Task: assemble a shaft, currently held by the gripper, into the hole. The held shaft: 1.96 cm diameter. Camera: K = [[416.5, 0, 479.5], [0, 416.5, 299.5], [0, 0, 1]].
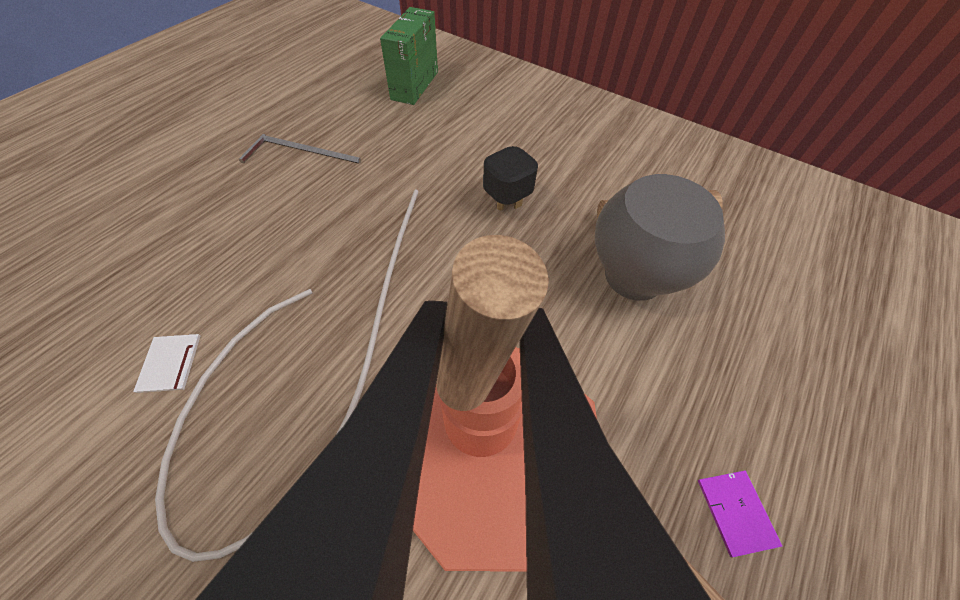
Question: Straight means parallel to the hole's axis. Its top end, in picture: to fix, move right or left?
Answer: left
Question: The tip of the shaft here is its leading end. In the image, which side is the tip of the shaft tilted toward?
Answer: Left
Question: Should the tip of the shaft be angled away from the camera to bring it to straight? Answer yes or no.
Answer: no
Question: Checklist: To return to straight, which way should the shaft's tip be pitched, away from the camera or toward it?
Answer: The tip should be pitched 5° toward the camera.
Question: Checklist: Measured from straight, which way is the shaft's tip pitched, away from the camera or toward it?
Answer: The tip is pitched 5° away from the camera.
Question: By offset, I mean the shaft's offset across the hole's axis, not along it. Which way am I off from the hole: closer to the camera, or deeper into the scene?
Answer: Closer to the camera.
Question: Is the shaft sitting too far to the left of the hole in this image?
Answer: Yes
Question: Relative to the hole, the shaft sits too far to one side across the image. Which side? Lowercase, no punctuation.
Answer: left
